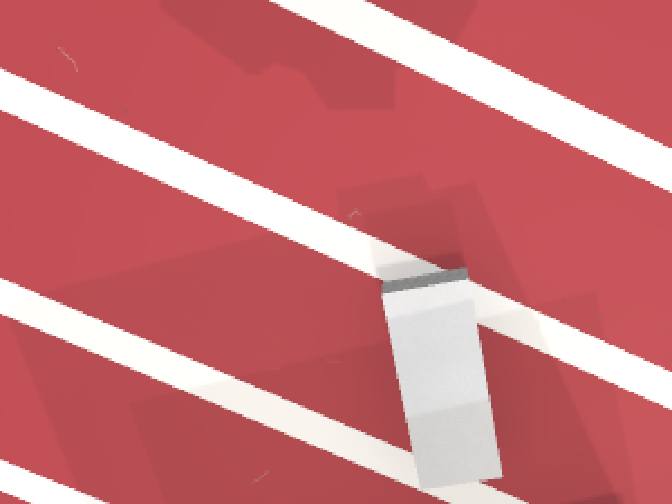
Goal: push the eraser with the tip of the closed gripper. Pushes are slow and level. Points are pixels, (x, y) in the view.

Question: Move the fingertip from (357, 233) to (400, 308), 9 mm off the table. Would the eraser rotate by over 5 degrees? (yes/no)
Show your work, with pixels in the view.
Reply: In the view, it goes mostly down.
The center of mass is at (443, 380).
The push's line passes through the center of mass.
Pushing down, through the center of mass, slides it with almost no turn.
Answer: no
